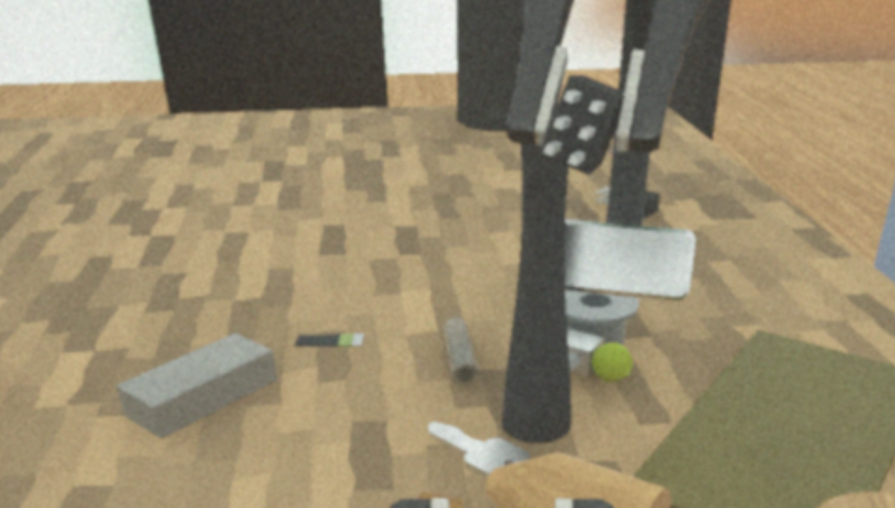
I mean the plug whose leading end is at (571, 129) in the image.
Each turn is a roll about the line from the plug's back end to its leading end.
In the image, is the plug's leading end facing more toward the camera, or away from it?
toward

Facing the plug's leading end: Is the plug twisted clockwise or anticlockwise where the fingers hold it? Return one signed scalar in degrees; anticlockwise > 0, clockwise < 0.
-18.0
